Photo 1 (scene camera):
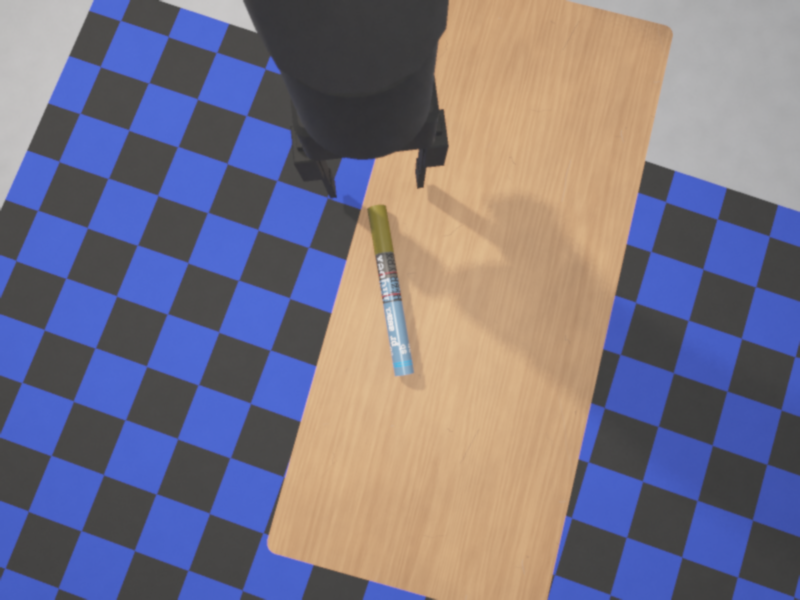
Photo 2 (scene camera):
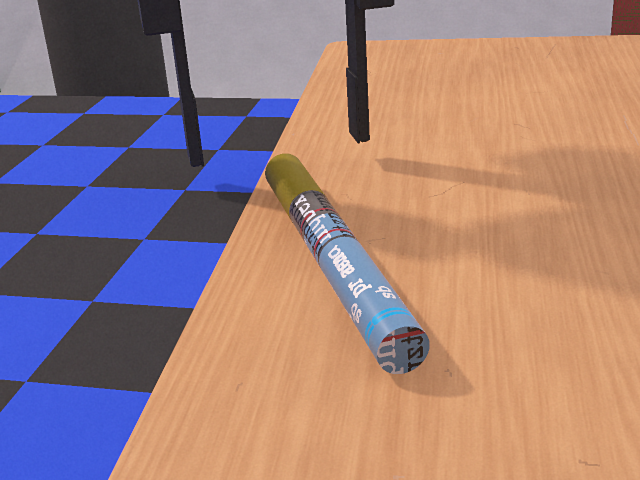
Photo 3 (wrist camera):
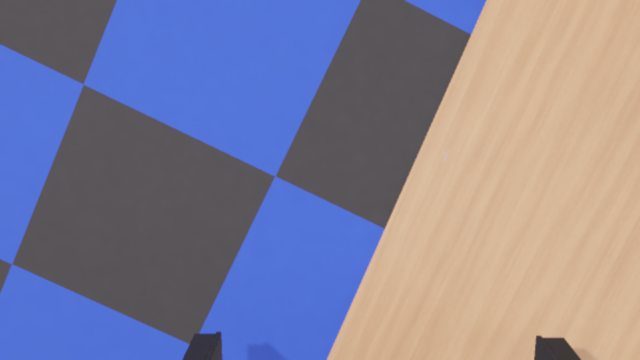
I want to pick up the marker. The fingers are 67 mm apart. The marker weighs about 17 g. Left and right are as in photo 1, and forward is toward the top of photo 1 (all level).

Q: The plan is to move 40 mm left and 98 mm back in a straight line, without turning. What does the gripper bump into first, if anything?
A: The marker
